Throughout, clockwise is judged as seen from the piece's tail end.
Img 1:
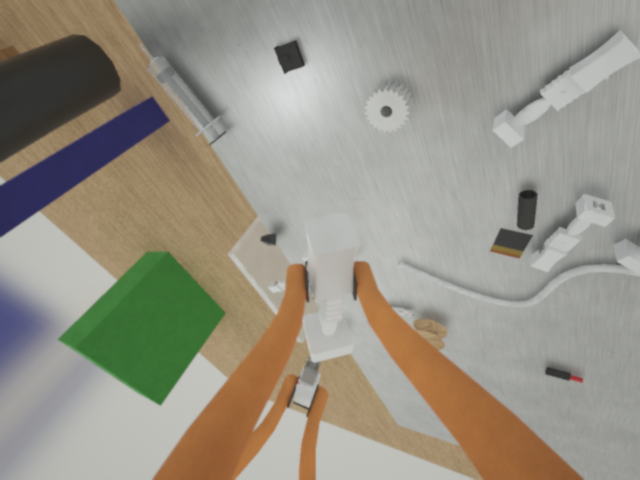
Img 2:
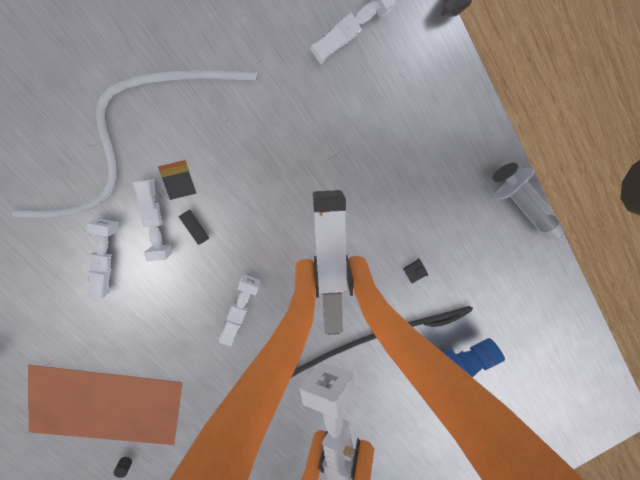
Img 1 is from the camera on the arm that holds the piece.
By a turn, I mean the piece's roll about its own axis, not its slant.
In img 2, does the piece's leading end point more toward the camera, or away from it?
toward
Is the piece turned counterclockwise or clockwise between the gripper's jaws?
counterclockwise
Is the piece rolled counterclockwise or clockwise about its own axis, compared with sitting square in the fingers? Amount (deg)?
11.7° counterclockwise
